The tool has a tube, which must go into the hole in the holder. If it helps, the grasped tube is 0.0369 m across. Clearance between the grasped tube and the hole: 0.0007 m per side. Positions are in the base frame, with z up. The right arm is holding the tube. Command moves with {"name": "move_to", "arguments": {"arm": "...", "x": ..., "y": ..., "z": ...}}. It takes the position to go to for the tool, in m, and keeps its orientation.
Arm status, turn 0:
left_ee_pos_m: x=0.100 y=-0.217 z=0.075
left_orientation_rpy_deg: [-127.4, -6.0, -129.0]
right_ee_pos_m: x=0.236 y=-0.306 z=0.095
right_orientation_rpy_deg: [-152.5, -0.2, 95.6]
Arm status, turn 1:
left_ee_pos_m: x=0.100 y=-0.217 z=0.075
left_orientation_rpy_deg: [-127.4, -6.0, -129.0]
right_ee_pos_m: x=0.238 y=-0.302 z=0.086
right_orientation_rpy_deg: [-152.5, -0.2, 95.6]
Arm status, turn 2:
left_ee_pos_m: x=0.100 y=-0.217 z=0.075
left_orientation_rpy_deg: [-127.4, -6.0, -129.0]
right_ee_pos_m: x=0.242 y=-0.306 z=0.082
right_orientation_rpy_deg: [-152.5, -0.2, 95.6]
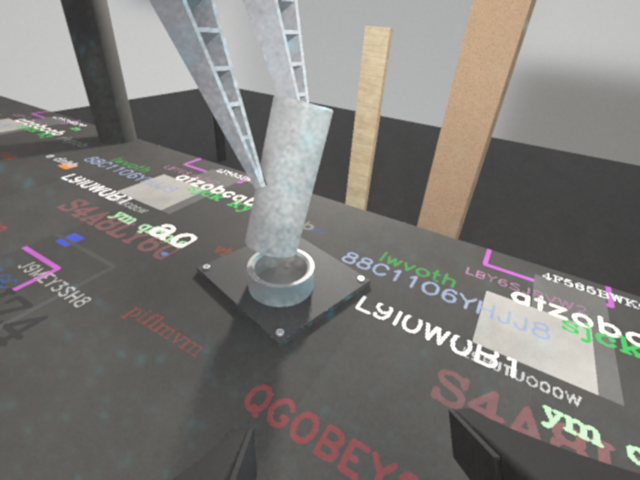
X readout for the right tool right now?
0.242

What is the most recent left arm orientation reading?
[-127.4, -6.0, -129.0]
